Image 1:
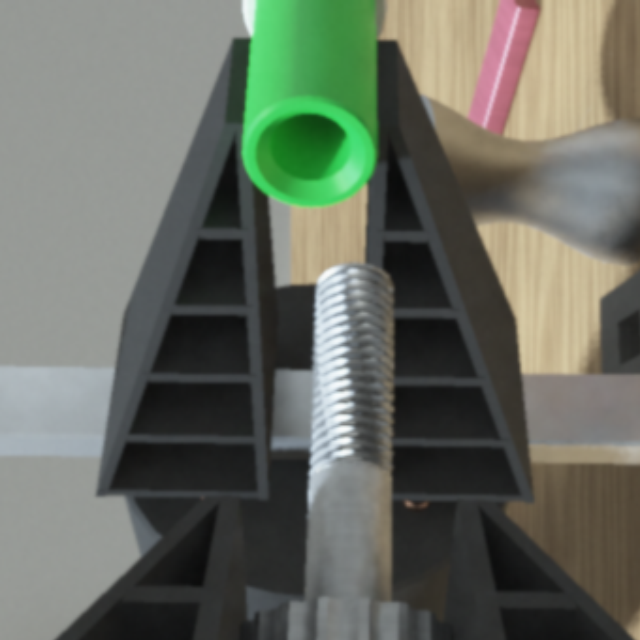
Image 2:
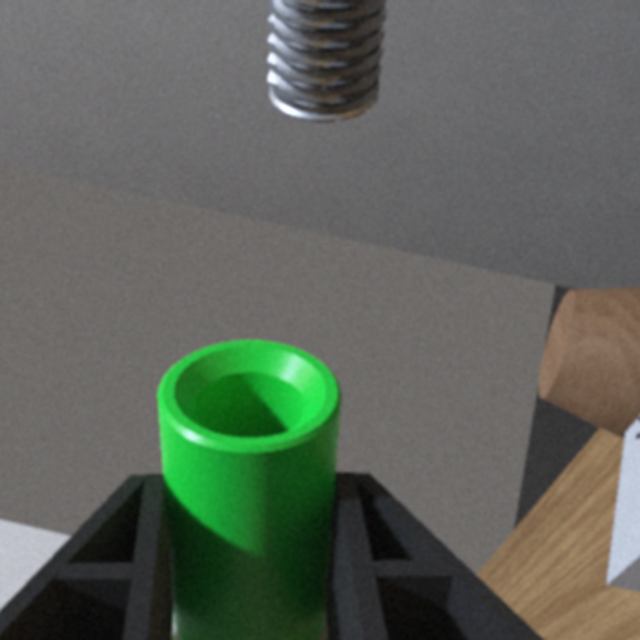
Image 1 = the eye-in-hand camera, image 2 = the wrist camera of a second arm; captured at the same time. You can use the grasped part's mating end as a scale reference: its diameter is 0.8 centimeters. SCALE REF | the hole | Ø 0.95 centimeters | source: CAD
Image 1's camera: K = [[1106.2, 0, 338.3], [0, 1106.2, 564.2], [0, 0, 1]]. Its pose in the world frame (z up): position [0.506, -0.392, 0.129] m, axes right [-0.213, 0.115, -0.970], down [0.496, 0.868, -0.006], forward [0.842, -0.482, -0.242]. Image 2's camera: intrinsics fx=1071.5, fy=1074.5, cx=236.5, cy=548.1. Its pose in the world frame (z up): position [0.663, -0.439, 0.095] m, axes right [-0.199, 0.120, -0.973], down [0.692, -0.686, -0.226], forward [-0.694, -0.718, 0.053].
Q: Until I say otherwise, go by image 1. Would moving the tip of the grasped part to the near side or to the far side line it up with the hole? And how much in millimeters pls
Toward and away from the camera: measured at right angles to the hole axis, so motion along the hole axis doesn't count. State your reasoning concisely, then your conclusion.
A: Image 1: tip at (355, 285), hole at (310, 157)
Image 2: tip at (323, 96), hole at (249, 389)
Let g be the gap along the axis, d the offset away from image 1's camera, and s the offset to the right in image 1
s ≈ 5.2 mm
In image 1 it looks 12.1 mm out along the axis: 0.63 g + 0.77 d - 0.02 s = 12.1
In image 2 it looks 20.5 mm out along the axis: 0.8 g - 0.59 d = 20.5
Solving: g = 23.3 mm, d = -3.2 mm
Answer: far side, 3.2 mm
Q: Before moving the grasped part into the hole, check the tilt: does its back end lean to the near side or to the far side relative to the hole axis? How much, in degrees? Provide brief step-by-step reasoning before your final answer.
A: Tip at (355, 285)
30 mm back along its center line: (349, 552)
If it were straight, that would be at (353, 533)
The difference has a component of 20.9 px to the far side
At about 5.85 px/mm, that's 20.9 / 5.85 = 3.6 mm
Its back end leans asin(3.6 / 30) = 7° that way, so its tip points to the near side
Answer: far side, 7°
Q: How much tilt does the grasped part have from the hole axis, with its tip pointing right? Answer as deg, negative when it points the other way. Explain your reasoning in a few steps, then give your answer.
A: Tip at (355, 285)
30 mm back along its center line: (349, 552)
If it were straight, that would be at (353, 533)
The difference has a component of 3.3 px left
At about 11.1 px/mm, that's 3.3 / 11.1 = 0.3 mm
Its back end leans asin(0.3 / 30) = 1° that way, so its tip points right
Answer: 1
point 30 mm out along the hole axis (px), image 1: (302, 355)
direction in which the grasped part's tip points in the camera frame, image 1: [0.02, -0.91, 0.40]
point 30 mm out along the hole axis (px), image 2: (251, 9)
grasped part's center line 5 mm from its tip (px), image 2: (326, 25)
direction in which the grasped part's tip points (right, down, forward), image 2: [0.02, 0.62, 0.78]
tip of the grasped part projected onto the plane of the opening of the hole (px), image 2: (309, 368)
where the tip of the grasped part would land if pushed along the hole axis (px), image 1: (355, 135)
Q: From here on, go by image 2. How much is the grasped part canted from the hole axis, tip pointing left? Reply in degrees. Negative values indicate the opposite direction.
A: 0
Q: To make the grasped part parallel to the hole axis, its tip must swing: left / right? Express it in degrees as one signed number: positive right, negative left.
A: 0
